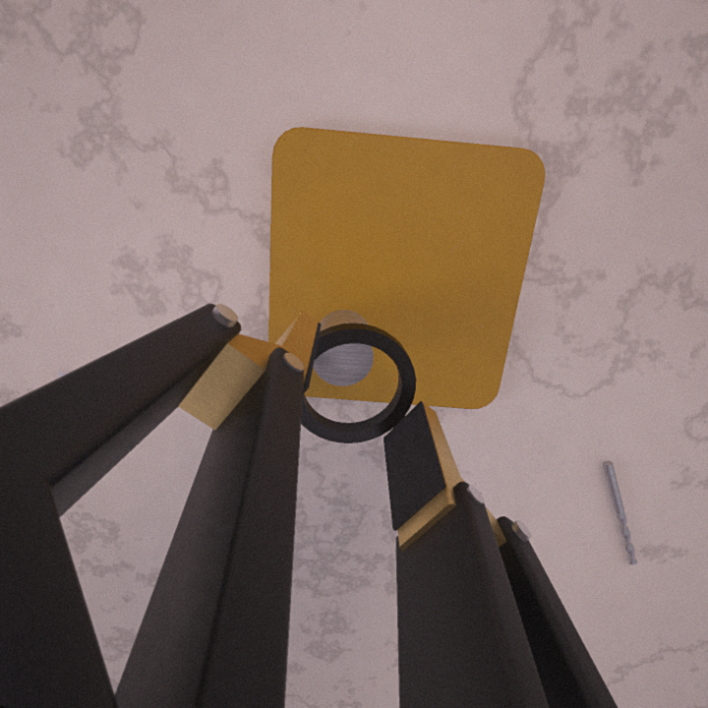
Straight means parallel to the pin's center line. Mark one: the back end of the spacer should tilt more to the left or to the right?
left

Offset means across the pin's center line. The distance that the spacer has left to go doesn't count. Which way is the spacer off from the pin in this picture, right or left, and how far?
Right, 3 mm

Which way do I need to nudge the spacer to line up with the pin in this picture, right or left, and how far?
Left, 3 mm

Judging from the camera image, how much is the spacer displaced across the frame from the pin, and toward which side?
3 mm toward the right

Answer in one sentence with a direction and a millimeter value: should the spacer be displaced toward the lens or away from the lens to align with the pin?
It should be displaced 1 mm toward the lens.

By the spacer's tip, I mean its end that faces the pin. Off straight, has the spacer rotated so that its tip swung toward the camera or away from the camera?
Toward the camera

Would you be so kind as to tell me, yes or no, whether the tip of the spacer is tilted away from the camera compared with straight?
No
